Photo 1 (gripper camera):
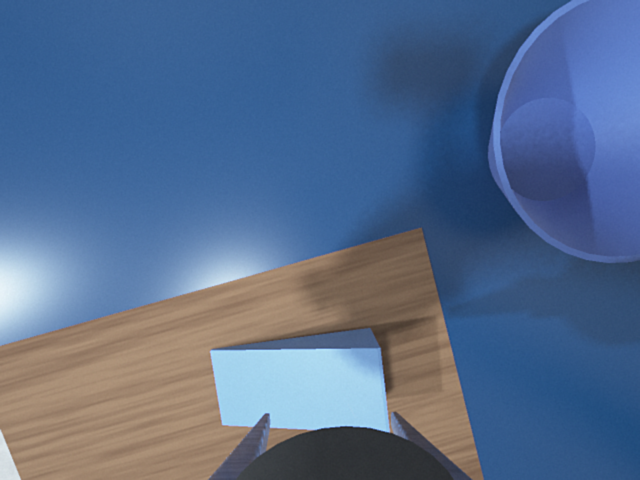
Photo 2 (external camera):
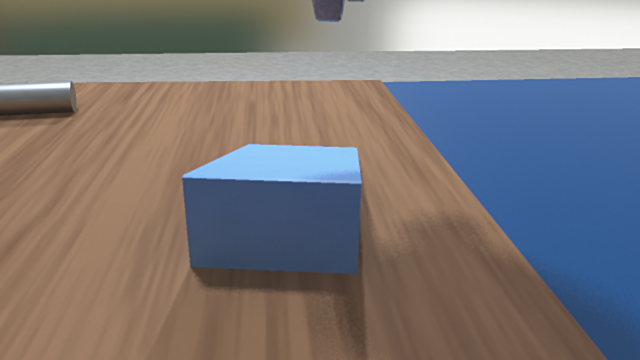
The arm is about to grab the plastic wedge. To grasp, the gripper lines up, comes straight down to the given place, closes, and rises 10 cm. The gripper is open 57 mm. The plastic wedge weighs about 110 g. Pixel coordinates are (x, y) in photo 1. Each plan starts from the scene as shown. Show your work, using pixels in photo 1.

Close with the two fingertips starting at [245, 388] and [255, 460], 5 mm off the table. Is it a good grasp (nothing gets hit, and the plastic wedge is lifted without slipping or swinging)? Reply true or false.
Way in: a finger hits the plastic wedge at [248, 388].
Answer: false

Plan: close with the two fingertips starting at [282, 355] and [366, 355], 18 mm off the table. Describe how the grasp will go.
Way in: a finger hits the plastic wedge at [373, 361].
Answer: A finger hits the plastic wedge on the way in.
